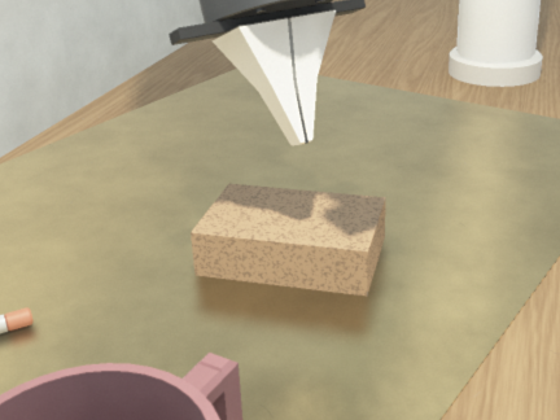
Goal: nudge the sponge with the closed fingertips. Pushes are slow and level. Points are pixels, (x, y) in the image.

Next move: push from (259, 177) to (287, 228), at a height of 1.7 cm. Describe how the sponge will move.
It slides, and turns counterclockwise by about 10° (seen from above).
